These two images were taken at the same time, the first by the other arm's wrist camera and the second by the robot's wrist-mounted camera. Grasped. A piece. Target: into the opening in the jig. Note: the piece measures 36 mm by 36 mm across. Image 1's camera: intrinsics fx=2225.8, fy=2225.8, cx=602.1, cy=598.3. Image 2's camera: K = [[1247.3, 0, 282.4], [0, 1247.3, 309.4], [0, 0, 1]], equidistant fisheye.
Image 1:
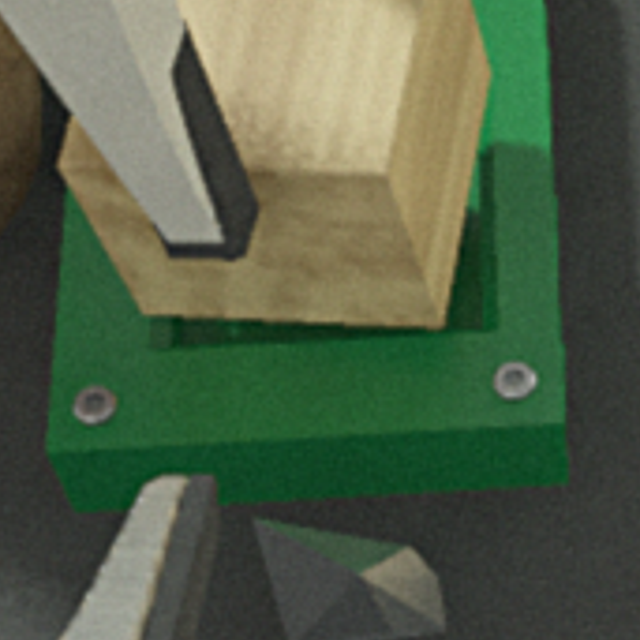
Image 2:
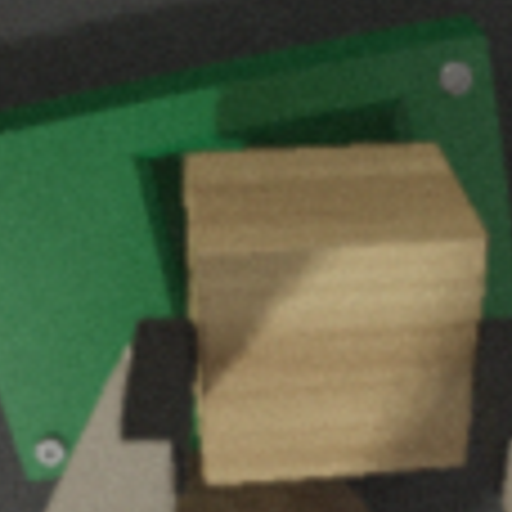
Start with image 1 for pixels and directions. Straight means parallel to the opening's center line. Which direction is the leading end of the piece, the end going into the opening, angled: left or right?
right
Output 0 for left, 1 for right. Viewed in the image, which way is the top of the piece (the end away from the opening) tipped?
0
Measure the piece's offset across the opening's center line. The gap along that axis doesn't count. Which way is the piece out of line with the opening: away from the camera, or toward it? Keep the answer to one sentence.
It is out of line toward the camera.
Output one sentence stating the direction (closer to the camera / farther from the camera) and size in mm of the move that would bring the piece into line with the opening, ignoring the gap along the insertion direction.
Move it 2.0 mm farther from the camera.
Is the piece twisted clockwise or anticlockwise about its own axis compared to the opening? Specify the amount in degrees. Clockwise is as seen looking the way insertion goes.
clockwise, 11°
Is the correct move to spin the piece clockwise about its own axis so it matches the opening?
no
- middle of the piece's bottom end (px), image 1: (320, 193)
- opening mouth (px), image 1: (325, 201)
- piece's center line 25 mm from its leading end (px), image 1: (265, 58)
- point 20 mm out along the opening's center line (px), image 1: (301, 90)
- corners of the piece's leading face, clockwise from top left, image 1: (207, 68), (490, 75), (442, 329), (144, 315)
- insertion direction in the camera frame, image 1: [0.03, 0.47, 0.88]
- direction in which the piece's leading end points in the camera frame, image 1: [0.13, 0.43, 0.90]
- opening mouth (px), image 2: (294, 249)
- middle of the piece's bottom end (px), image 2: (310, 258)
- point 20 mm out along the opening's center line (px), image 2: (304, 306)
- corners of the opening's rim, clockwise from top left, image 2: (147, 162), (394, 111), (430, 331), (202, 377)
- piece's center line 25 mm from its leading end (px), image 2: (335, 348)
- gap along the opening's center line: 4.2 mm
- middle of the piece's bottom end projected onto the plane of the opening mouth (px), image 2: (307, 247)
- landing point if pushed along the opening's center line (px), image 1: (325, 215)
